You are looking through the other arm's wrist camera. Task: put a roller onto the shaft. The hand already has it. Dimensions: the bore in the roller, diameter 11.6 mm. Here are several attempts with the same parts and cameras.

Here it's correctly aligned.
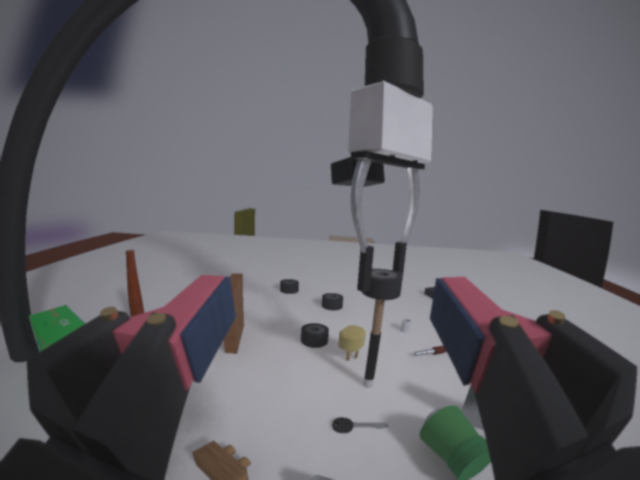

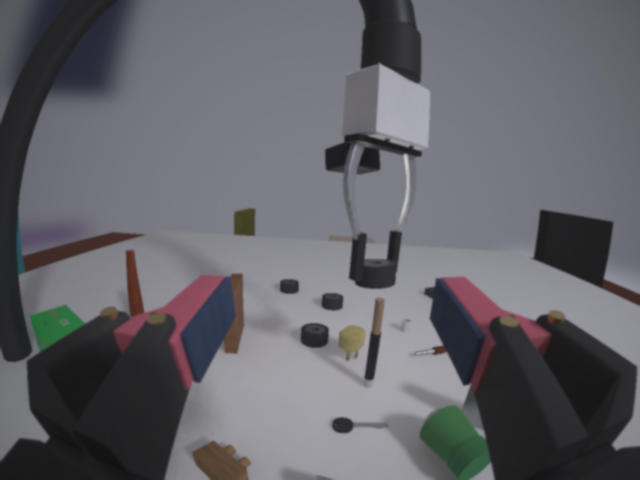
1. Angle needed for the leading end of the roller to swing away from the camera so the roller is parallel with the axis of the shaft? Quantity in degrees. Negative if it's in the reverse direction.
2
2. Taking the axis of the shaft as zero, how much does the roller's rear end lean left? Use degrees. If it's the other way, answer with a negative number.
5
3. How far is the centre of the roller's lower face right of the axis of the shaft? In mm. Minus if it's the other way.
-6.7

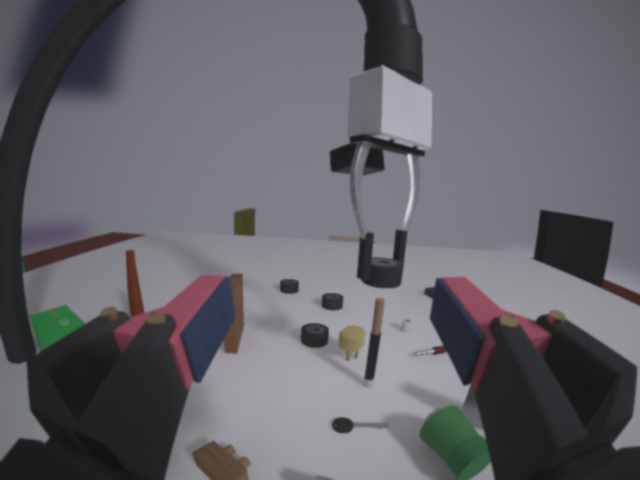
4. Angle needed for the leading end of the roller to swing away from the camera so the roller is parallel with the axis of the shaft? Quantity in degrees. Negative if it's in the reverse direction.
0
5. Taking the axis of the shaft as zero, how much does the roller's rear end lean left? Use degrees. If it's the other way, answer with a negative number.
0
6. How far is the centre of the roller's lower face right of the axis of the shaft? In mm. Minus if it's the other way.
-0.9

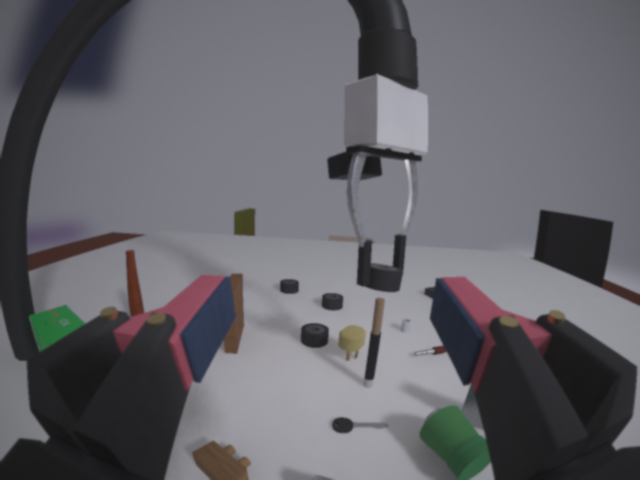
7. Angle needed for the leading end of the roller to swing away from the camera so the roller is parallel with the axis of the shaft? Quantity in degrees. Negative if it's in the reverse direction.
6
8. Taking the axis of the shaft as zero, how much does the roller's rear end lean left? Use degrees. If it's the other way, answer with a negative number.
-4
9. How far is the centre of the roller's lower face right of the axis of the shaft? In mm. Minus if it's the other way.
-1.4

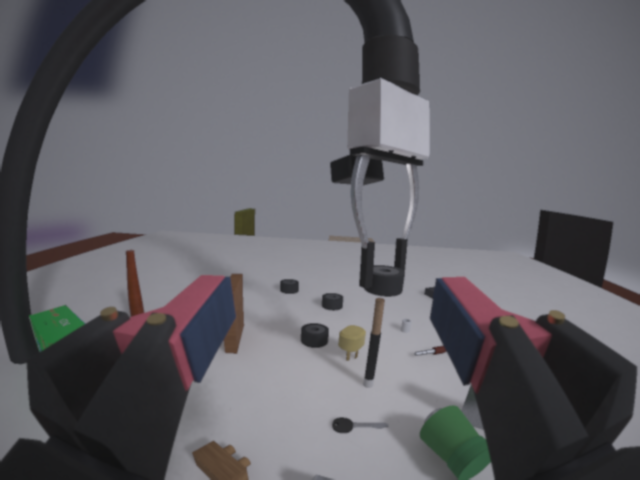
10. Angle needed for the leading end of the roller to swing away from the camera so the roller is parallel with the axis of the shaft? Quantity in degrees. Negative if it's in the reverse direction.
-1
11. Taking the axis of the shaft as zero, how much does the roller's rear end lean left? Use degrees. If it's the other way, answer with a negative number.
-1
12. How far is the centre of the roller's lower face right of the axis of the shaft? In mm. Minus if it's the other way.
1.5

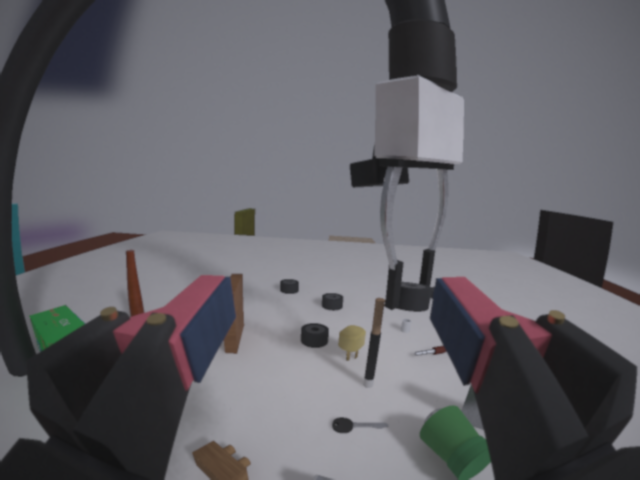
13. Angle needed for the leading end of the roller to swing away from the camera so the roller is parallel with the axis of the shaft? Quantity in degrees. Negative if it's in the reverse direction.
9
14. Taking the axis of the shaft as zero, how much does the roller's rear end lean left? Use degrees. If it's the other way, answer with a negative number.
-1
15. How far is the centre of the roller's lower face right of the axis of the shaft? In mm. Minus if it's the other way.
27.4

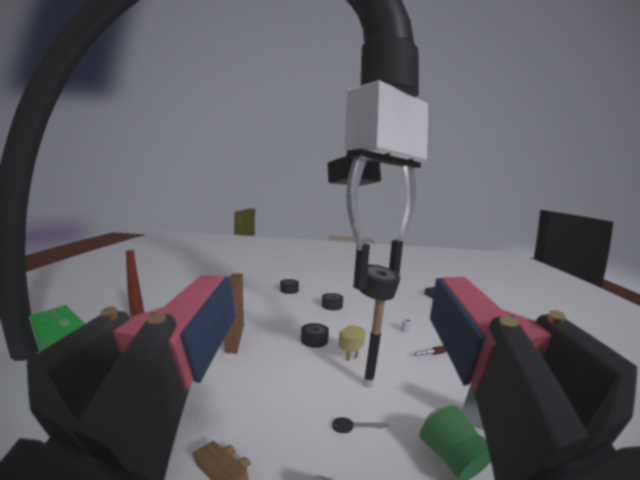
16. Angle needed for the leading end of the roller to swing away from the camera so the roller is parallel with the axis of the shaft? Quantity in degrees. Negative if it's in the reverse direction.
-7
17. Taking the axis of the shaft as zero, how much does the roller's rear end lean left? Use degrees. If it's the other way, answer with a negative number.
-10
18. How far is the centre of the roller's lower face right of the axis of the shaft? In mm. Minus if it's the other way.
-5.2
